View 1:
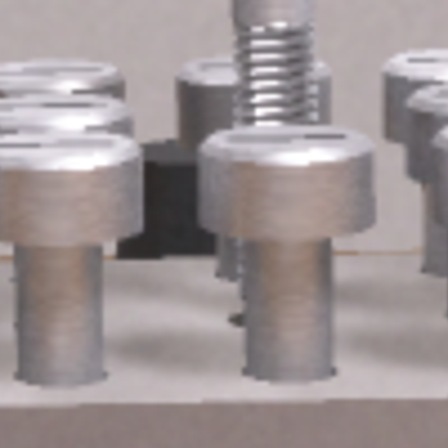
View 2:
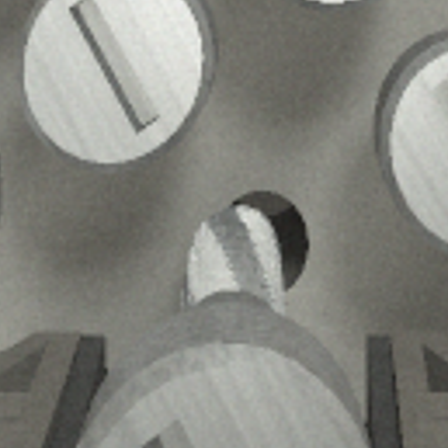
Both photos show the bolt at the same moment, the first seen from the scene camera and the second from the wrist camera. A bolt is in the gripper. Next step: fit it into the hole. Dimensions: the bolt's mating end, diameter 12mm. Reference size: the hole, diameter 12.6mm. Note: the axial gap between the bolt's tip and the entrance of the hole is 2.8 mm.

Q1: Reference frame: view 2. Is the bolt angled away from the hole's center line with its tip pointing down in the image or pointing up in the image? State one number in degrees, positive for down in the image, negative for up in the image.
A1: 1
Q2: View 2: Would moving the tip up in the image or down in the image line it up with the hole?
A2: Up
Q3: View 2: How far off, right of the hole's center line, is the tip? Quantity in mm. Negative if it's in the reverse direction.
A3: -3.3
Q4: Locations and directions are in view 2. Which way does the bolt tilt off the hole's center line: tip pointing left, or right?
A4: Left
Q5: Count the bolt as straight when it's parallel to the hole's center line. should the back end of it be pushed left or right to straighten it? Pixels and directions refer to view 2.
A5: left
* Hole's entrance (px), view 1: (272, 319)
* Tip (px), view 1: (279, 295)
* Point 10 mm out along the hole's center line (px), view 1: (271, 250)
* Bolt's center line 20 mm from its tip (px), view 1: (276, 158)
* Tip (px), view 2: (235, 256)
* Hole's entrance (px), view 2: (261, 244)
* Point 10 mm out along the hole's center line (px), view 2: (259, 265)
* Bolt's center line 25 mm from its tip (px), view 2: (232, 313)
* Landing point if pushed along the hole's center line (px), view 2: (236, 250)
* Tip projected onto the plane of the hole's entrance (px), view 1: (279, 314)
